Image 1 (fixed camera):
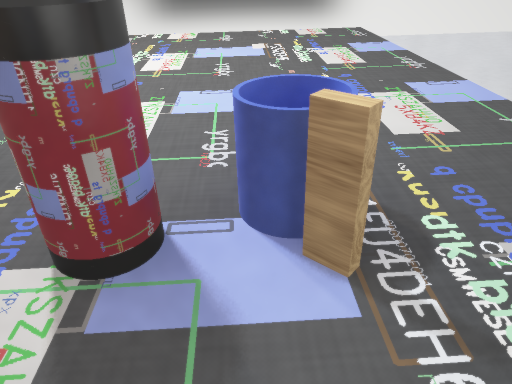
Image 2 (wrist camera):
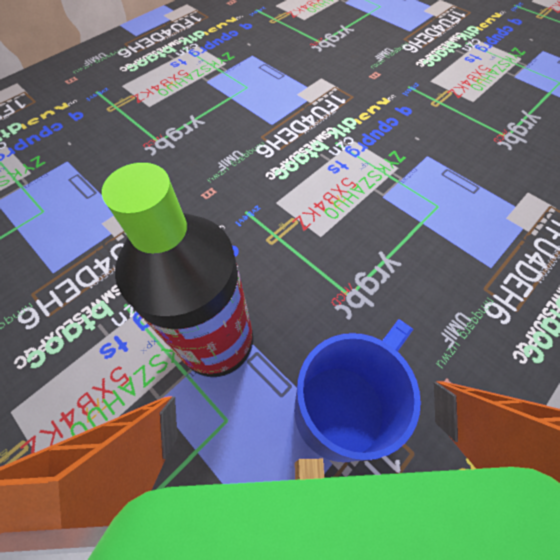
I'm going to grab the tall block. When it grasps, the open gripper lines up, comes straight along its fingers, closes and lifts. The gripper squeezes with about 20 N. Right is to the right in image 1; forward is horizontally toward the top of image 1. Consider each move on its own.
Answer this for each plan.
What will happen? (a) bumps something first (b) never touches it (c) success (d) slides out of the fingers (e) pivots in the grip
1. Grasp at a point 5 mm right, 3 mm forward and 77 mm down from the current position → a
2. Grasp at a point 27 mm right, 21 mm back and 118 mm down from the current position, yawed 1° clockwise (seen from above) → c
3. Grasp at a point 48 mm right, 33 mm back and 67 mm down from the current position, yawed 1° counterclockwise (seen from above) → b
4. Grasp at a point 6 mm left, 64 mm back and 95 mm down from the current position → a
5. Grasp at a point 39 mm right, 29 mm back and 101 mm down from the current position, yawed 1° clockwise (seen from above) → c
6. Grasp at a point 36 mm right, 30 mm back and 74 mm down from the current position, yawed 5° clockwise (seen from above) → c
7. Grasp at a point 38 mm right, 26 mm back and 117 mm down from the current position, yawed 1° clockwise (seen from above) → c
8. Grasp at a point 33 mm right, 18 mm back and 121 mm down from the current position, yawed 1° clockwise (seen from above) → c
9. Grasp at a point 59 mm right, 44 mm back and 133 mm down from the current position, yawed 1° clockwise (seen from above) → b
